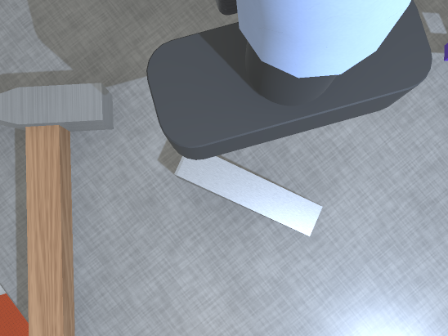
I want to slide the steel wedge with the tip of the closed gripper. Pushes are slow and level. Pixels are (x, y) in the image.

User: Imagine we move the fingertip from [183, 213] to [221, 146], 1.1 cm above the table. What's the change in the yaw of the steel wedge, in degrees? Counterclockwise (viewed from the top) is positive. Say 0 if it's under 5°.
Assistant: -37
